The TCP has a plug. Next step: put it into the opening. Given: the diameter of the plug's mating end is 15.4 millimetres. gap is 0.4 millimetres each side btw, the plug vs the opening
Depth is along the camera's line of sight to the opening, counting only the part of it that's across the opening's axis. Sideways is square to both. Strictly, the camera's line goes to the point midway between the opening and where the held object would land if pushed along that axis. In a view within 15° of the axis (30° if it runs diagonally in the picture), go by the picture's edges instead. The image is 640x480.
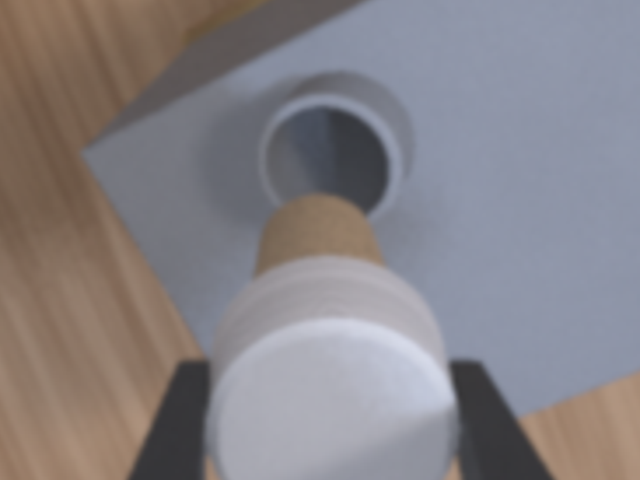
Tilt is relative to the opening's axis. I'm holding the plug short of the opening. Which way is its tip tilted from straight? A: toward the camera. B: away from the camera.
B
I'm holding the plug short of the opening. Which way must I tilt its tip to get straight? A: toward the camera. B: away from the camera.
A
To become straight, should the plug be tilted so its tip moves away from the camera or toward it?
It should be tilted so its tip moves toward the camera.
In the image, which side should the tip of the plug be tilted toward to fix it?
Right
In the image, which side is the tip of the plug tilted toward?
Left
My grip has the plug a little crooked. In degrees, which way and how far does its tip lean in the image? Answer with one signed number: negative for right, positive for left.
12.7°
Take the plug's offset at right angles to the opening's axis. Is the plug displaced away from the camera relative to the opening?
No
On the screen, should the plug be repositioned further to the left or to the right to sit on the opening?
It should be repositioned further to the left.
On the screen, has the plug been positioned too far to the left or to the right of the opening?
It has been positioned too far to the right.
